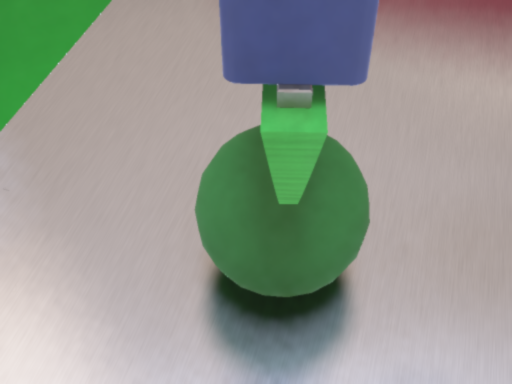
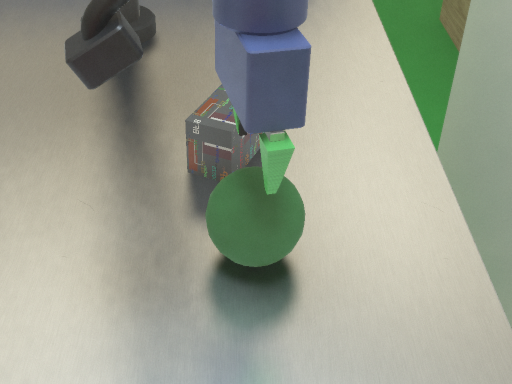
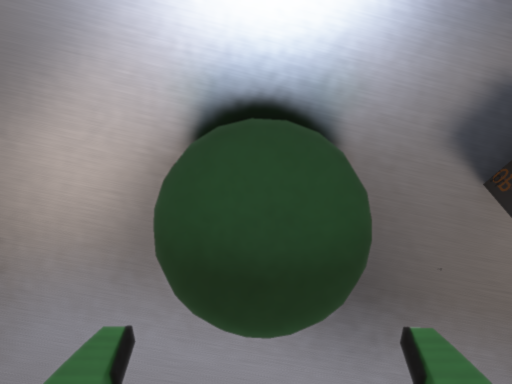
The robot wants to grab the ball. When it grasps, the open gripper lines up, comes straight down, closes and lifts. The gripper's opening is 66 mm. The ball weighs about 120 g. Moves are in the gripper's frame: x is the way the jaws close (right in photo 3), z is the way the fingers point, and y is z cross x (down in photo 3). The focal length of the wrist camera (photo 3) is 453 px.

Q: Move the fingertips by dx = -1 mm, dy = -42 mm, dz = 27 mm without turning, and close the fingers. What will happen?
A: The fingers miss it, and close on air.
